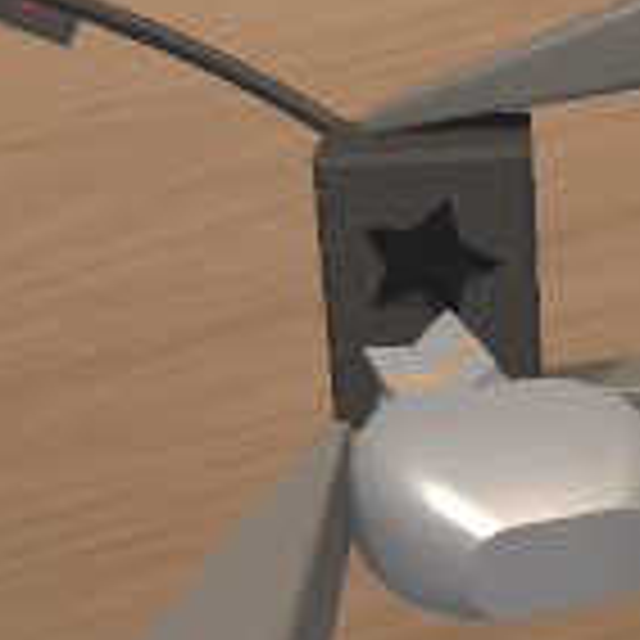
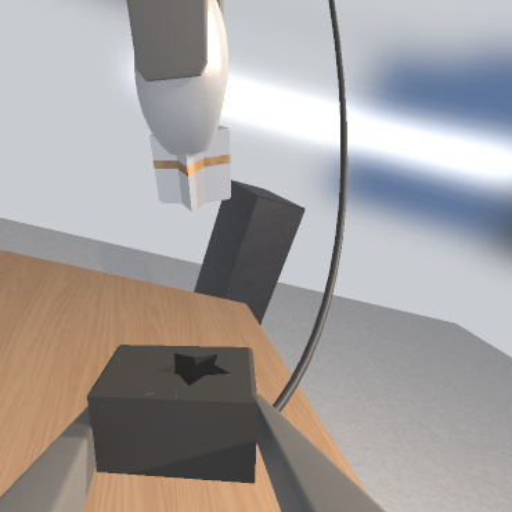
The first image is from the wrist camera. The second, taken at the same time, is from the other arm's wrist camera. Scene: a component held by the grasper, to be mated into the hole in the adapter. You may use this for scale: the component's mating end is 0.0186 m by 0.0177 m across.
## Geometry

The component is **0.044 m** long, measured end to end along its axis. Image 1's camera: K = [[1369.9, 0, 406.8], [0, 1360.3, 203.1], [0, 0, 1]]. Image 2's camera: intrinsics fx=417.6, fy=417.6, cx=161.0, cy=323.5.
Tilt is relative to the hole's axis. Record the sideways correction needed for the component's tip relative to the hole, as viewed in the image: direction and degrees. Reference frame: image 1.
Right, 20°

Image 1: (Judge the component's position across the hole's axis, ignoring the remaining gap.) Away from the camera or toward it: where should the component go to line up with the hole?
Away from it

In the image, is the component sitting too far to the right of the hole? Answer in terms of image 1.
Yes
